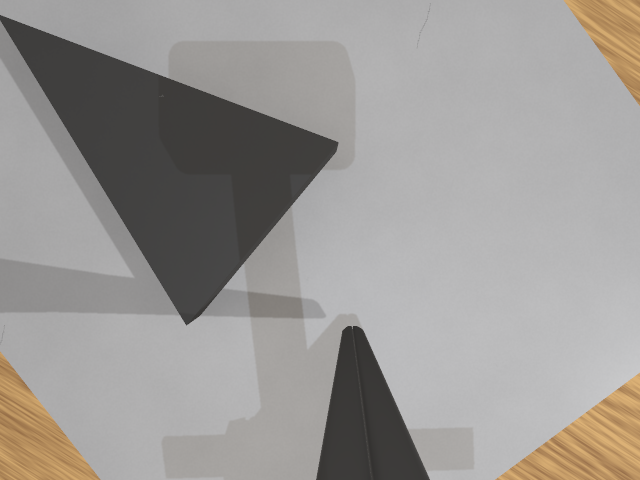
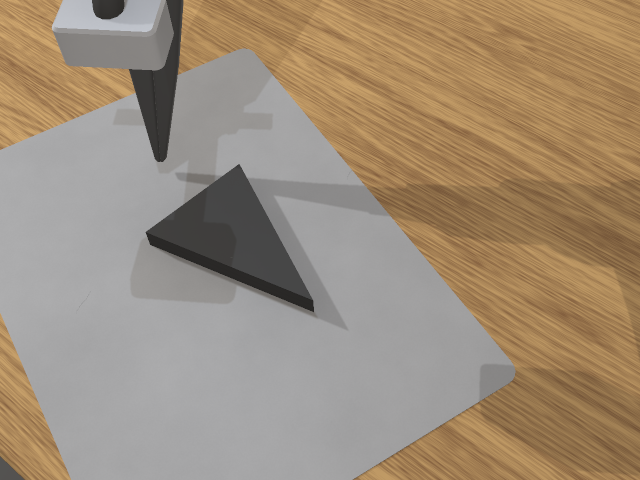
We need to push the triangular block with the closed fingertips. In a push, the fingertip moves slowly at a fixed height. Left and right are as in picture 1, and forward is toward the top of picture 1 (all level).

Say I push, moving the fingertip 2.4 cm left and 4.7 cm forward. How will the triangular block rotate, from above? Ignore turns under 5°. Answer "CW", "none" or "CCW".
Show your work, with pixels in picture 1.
The push goes from (352, 330) to (275, 180).
In picture 1, it goes mostly up.
The center of mass is at (182, 165).
The push's line passes right of the center of mass.
Pushing up, right of the center of mass, turns it counterclockwise.
Answer: CCW
